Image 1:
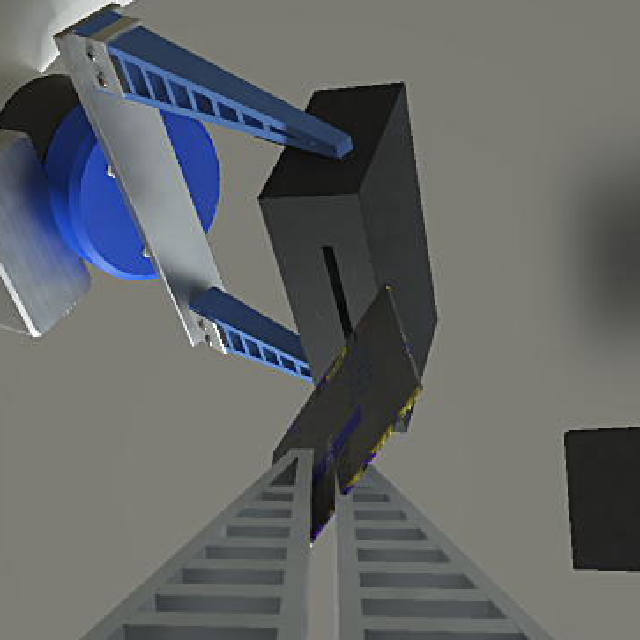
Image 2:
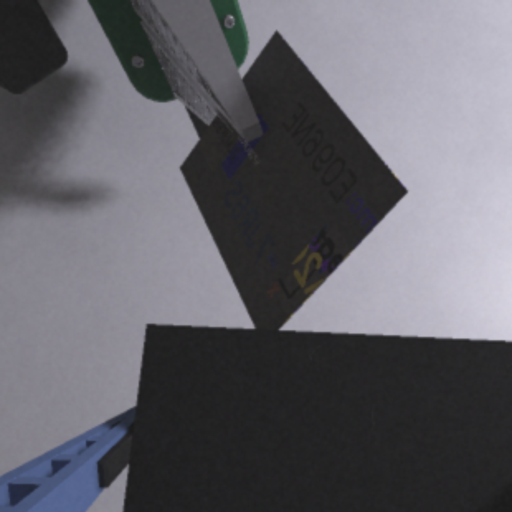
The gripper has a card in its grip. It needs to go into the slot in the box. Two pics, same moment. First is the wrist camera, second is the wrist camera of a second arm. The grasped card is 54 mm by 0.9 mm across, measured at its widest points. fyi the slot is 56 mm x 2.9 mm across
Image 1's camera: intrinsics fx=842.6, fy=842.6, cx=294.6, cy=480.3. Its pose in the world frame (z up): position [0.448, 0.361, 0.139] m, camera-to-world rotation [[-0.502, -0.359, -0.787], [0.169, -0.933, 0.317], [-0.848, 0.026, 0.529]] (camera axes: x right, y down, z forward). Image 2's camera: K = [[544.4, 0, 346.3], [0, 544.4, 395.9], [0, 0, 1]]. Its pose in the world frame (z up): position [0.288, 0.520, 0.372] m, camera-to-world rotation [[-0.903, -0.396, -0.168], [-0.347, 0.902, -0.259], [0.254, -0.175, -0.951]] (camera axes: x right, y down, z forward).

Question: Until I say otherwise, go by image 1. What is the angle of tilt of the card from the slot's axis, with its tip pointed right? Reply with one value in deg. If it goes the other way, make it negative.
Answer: -6

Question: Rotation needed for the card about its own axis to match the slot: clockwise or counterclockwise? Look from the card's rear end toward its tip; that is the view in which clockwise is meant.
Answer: counterclockwise

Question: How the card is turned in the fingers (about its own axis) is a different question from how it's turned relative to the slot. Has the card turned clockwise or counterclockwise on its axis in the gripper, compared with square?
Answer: clockwise

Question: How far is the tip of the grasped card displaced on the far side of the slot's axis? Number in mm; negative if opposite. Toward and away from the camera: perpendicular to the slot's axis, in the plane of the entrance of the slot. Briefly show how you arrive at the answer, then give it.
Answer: Image 1: tip at [328, 371], slot at [347, 330]
Image 2: tip at [330, 274], slot at [345, 354]
Let g be the gap along the axis, d the offset away from image 1's camera, and s the offset to the right in image 1
s ≈ -1.0 mm
In image 1 it looks 11.7 mm out along the axis: 0.7 g + 0.72 d = 11.7
In image 2 it looks -4.5 mm across the axis (right is positive): 0.91 d + 0.41 s = -4.5
Solving: g = 21.3 mm, d = -4.5 mm
Final answer: -4.5

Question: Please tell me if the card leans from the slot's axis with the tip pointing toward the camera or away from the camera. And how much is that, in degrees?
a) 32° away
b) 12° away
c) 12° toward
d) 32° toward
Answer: a

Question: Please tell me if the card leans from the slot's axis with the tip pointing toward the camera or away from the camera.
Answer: away
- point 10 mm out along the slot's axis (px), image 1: [338, 354]
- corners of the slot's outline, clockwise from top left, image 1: [321, 246], [332, 245], [369, 400], [360, 400]
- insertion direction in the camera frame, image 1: [0.28, -0.77, 0.57]
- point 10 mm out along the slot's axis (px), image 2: [346, 315]
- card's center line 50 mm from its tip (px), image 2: [262, 163]
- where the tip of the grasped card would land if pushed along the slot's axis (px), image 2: [327, 355]
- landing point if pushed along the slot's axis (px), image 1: [348, 317]
